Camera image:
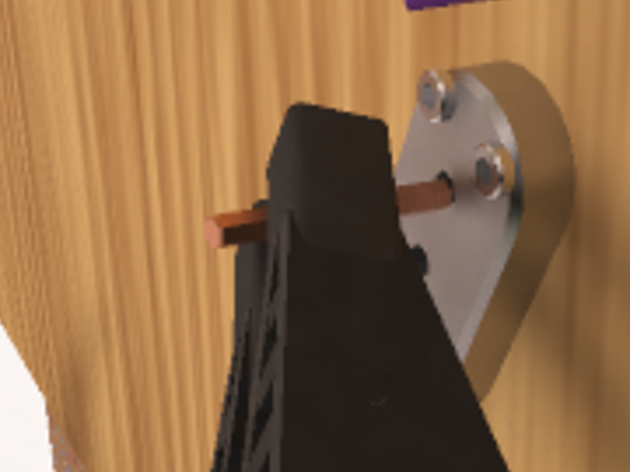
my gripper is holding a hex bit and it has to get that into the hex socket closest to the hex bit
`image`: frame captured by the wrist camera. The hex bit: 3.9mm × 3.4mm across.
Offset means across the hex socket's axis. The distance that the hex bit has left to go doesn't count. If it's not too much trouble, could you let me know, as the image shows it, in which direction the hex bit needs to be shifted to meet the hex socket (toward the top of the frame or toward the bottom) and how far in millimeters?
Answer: Toward the top of the frame, 0.7 mm
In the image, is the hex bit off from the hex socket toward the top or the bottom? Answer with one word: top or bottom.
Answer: bottom
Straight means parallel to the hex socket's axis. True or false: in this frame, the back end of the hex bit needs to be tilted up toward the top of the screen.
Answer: False
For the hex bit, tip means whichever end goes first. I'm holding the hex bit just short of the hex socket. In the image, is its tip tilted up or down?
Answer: Down
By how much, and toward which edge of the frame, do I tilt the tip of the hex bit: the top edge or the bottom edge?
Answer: 2° toward the top edge
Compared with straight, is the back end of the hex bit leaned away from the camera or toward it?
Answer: Toward the camera
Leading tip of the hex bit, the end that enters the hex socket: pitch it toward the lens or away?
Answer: Toward the lens
